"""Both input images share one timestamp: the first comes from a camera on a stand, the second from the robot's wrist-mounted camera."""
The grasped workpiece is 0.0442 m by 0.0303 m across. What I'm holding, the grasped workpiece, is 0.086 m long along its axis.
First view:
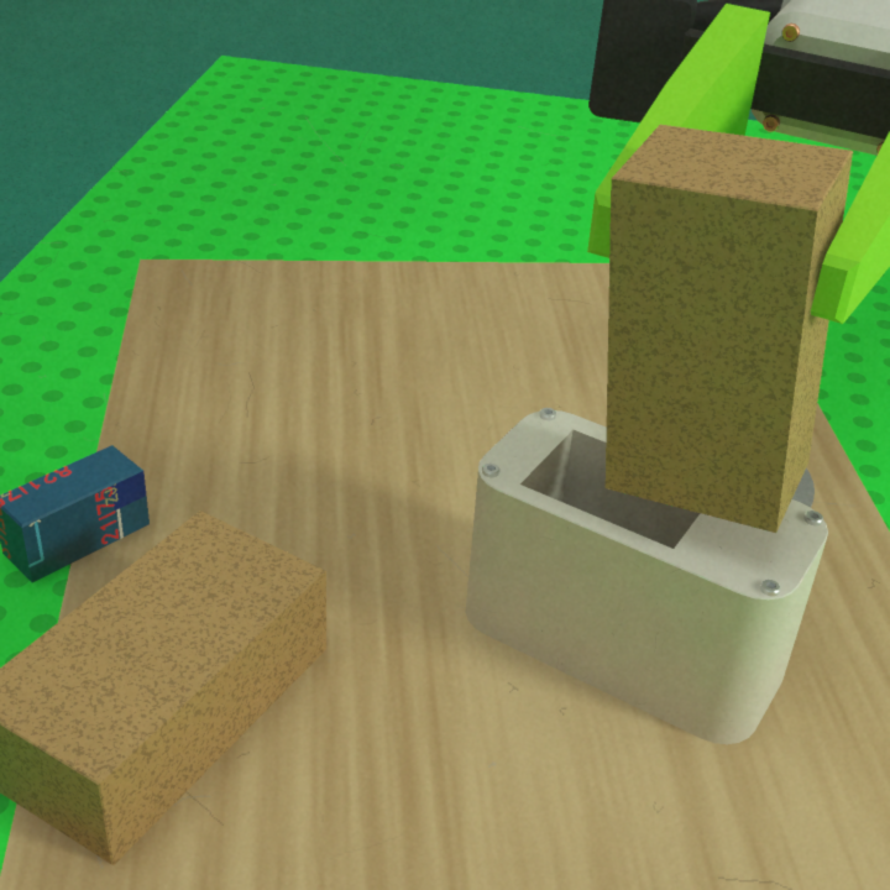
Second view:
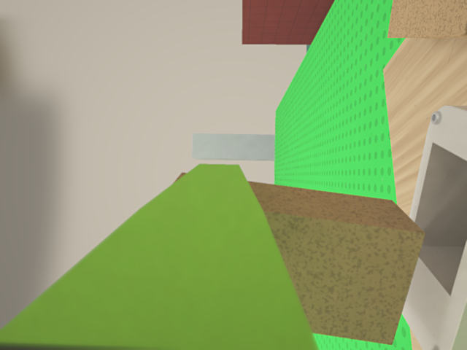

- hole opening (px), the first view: (620,485)
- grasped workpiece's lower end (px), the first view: (707,476)
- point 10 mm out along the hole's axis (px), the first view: (625,456)
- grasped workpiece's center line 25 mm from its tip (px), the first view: (713,396)
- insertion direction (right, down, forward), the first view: [-0.06, 0.80, 0.60]
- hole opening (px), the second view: (441,215)
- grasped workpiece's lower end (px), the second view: (392,268)
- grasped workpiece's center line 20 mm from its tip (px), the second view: (339,260)
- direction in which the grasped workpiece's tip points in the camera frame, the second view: [0.99, 0.13, -0.05]
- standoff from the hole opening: 13 mm
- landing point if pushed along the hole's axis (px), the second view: (428,269)
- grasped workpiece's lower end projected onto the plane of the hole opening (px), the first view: (698,516)
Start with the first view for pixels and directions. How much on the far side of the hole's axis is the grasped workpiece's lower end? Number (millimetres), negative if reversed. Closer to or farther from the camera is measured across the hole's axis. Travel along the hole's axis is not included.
-6
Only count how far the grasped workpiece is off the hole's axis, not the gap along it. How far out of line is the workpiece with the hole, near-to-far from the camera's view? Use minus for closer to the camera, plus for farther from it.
-6 mm
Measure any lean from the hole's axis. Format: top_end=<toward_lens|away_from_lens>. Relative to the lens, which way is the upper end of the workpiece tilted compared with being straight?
top_end=toward_lens
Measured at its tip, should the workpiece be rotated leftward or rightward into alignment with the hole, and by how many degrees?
Leftward, 6.4°
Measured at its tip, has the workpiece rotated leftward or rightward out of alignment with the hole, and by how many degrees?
Rightward, 6.4°
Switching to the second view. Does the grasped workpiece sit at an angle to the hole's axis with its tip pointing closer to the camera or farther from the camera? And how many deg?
0.4° closer
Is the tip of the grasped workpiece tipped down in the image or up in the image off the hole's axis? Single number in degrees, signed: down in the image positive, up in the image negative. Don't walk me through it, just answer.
+6.7
